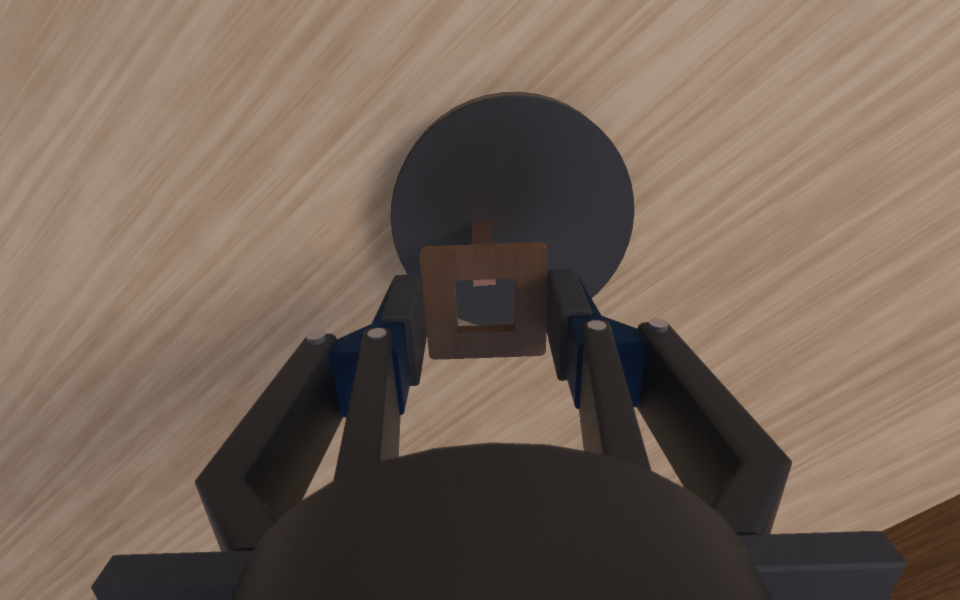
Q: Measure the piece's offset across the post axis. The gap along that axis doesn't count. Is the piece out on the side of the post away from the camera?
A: Yes

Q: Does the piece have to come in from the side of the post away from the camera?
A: Yes

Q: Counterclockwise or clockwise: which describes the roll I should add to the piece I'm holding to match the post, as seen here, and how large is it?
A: Counterclockwise, 3°.
